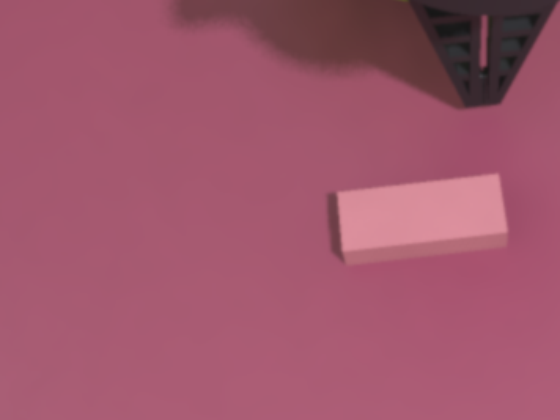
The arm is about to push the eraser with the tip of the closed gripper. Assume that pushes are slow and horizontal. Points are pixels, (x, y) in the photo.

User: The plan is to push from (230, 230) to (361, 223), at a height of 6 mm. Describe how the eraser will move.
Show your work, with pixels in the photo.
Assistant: In the photo, it goes mostly right.
The center of mass is at (422, 219).
The push's line passes through the center of mass.
Pushing right, through the center of mass, slides it with almost no turn.
Answer: It slides along with almost no turn.
